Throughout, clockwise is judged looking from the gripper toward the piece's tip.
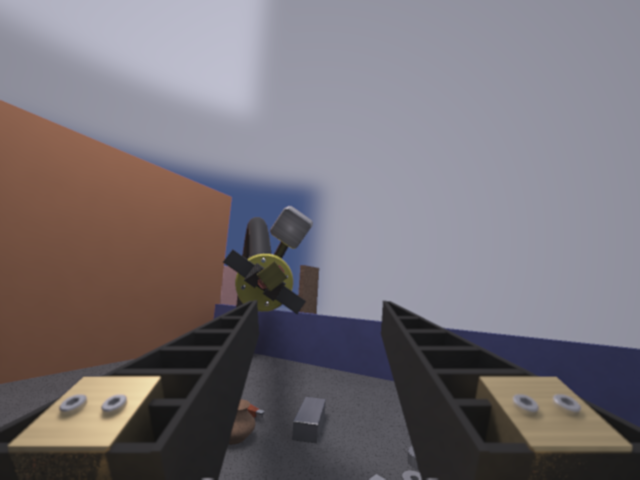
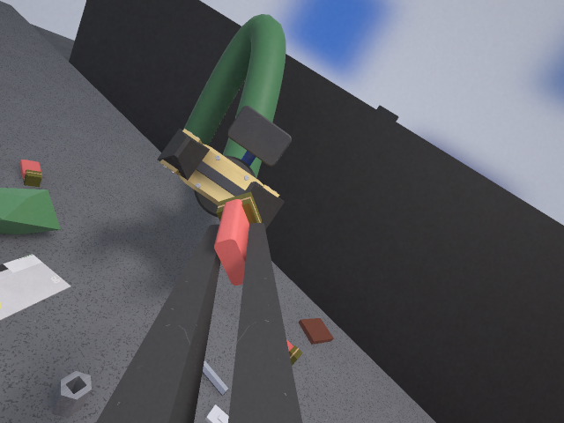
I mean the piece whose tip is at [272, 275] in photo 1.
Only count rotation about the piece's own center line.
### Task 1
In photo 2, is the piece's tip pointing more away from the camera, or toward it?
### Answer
Away

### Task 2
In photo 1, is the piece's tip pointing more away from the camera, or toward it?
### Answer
Toward

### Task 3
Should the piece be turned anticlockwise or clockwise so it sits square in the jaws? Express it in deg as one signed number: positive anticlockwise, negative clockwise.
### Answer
-16.3
